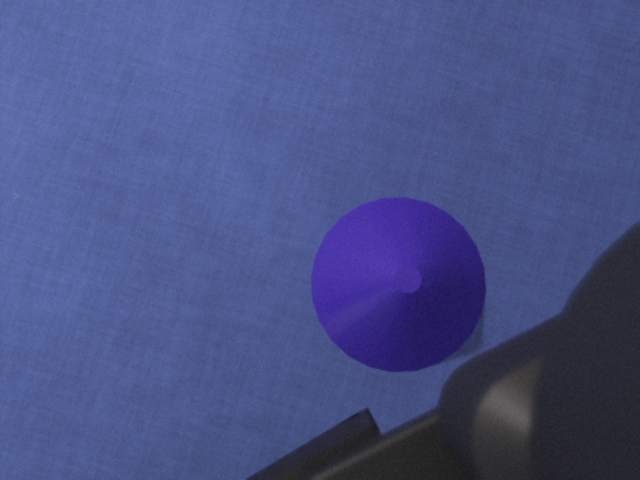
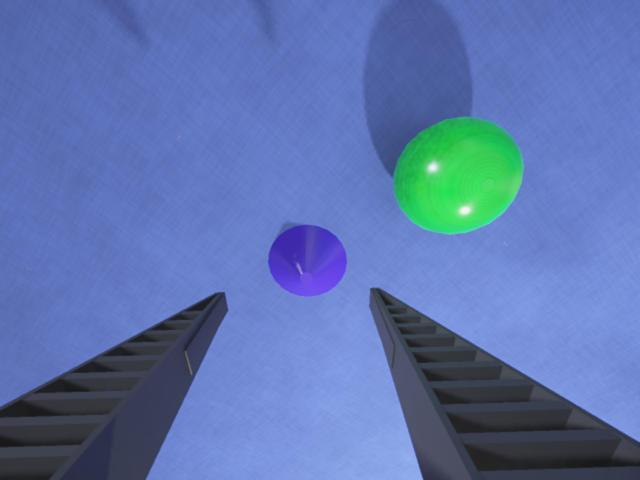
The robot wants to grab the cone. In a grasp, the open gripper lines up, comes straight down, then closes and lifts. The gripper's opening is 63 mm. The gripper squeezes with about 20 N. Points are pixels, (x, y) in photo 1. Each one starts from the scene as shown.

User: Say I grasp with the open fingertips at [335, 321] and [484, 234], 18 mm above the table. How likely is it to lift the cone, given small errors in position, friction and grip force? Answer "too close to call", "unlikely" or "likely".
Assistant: unlikely

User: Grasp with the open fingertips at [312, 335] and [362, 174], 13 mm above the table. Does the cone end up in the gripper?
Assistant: No

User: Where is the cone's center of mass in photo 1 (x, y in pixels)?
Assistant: [400, 282]
